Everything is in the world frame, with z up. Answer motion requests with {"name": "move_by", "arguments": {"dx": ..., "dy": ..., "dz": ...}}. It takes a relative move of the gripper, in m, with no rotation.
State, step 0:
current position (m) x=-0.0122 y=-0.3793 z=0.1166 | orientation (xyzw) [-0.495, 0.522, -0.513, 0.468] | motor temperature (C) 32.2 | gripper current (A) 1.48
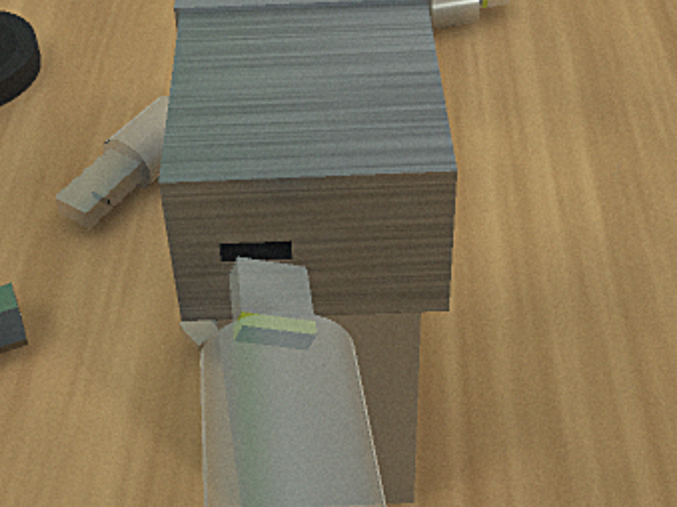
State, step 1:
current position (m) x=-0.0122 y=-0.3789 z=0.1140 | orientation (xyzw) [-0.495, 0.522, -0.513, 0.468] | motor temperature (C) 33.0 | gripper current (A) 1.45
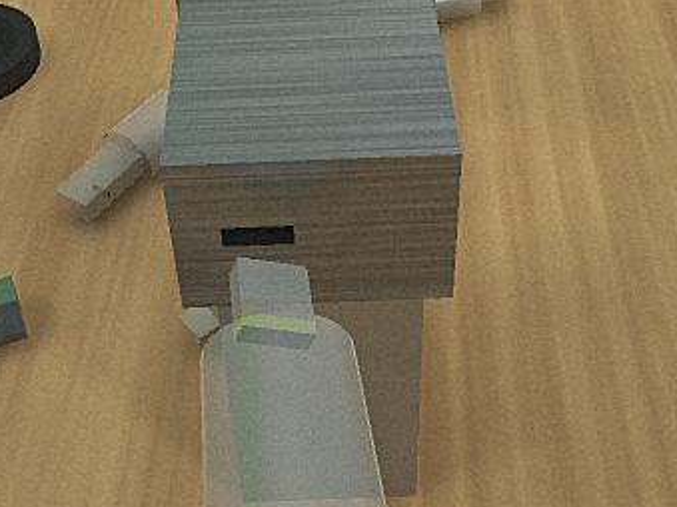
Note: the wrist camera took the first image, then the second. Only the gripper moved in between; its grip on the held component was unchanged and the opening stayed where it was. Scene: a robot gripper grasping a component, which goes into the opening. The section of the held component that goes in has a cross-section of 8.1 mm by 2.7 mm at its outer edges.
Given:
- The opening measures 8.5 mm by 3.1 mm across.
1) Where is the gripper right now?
x=-0.0122 y=-0.3789 z=0.1140

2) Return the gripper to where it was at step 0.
{"name": "move_by", "arguments": {"dx": 0.0000, "dy": -0.0004, "dz": 0.0026}}

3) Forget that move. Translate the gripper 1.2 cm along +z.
{"name": "move_by", "arguments": {"dx": 0.0000, "dy": 0.0000, "dz": 0.0120}}
